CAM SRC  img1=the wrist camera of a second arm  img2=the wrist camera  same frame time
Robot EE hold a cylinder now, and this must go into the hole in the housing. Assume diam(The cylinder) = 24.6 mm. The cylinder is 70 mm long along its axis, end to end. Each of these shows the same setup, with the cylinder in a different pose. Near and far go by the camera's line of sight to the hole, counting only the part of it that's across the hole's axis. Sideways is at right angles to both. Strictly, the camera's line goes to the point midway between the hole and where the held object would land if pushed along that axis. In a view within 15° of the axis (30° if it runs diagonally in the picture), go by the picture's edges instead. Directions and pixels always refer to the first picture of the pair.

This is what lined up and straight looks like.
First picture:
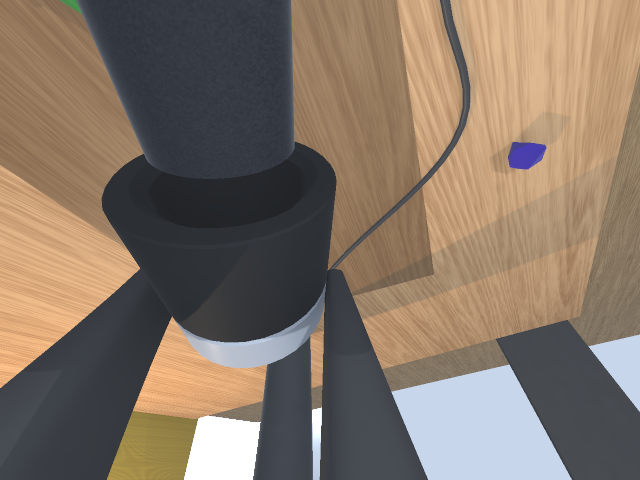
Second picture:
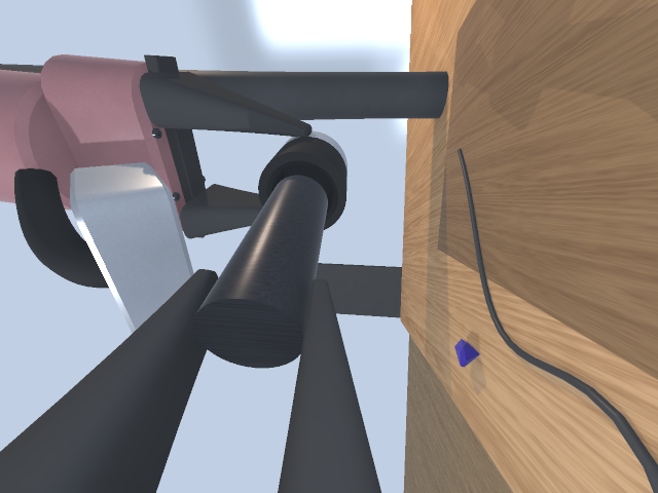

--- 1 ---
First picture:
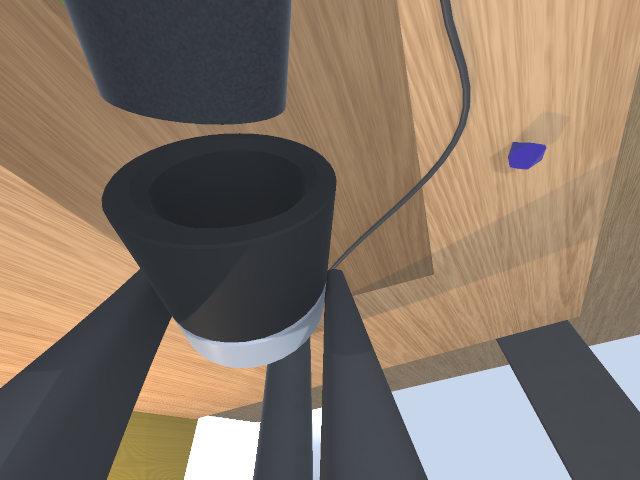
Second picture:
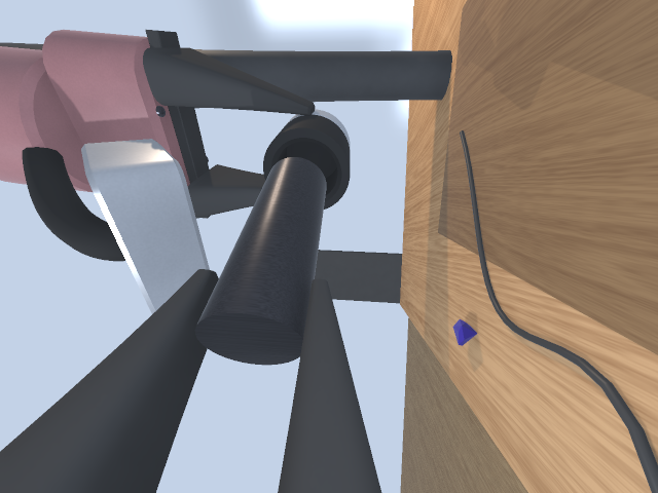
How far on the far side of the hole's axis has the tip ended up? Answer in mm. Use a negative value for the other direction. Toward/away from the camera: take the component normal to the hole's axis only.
-1

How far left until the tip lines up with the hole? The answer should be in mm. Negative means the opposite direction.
-2

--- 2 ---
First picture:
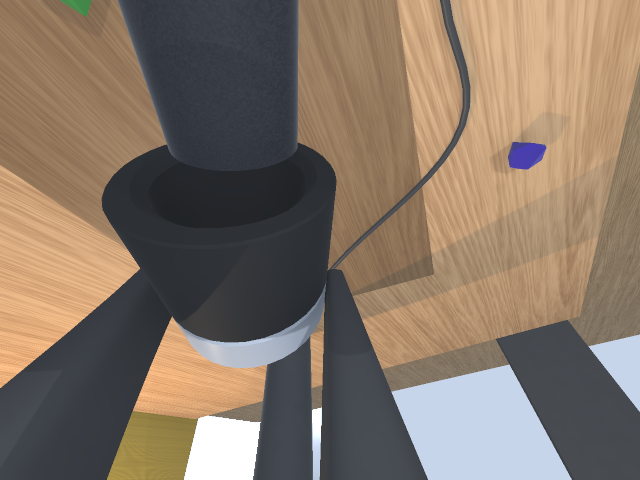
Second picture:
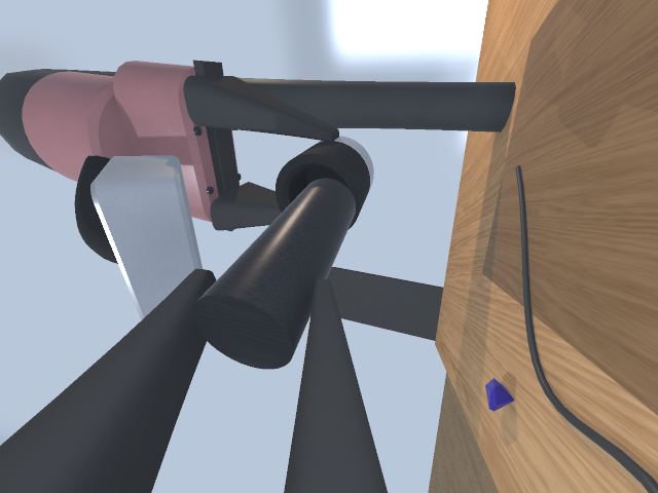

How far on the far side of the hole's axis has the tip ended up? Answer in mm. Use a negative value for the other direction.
6

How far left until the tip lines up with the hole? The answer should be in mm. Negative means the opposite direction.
2
